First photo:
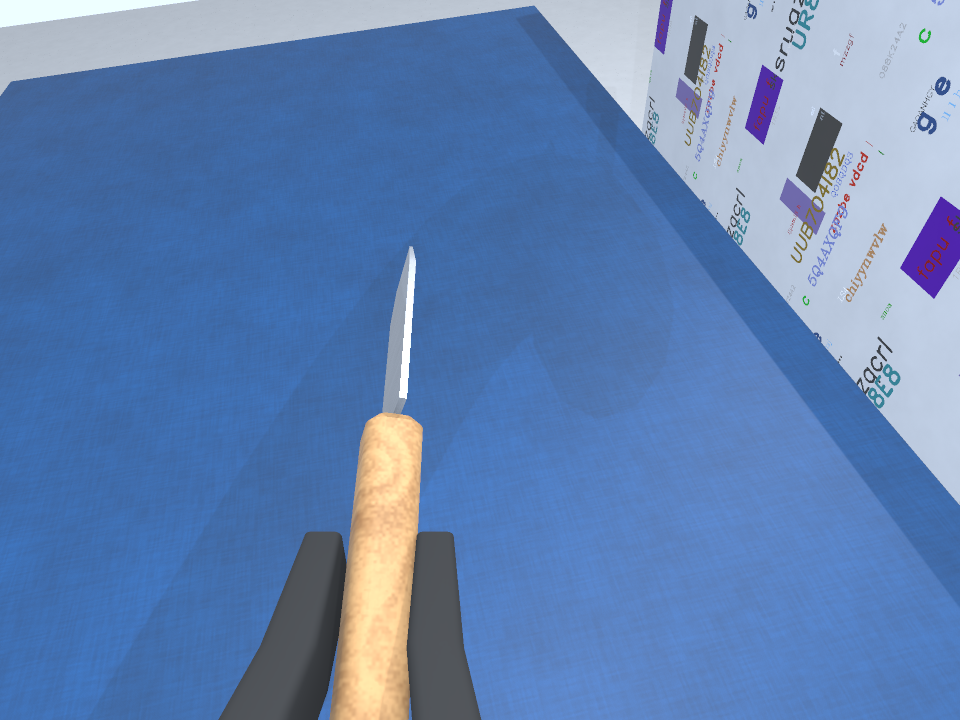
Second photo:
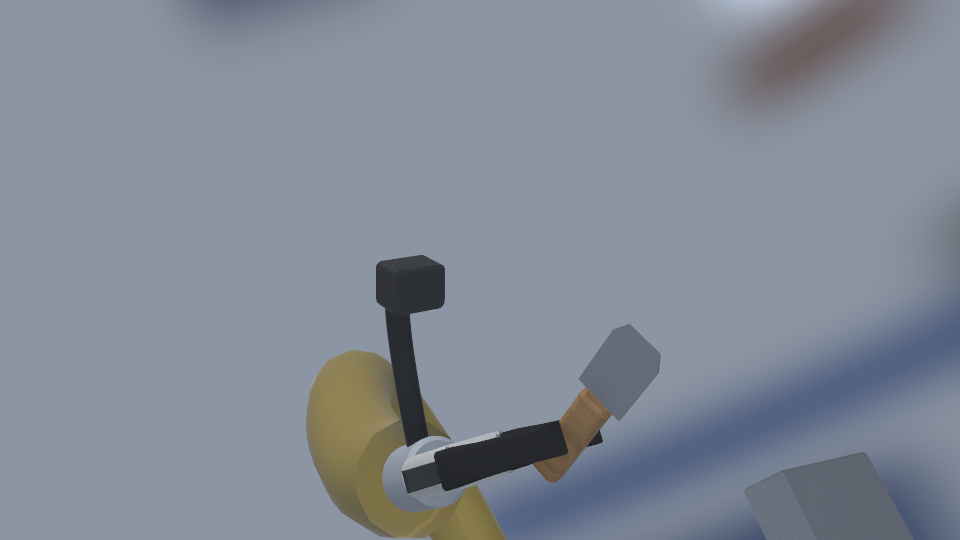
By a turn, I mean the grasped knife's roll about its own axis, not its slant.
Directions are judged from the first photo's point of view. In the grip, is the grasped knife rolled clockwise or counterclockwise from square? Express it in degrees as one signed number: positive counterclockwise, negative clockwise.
-16
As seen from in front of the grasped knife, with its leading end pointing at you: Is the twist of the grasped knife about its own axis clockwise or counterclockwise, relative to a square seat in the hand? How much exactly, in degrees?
Counterclockwise, 16 degrees
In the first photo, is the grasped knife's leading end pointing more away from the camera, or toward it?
Away
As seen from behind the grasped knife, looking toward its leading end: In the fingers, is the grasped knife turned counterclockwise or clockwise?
Clockwise
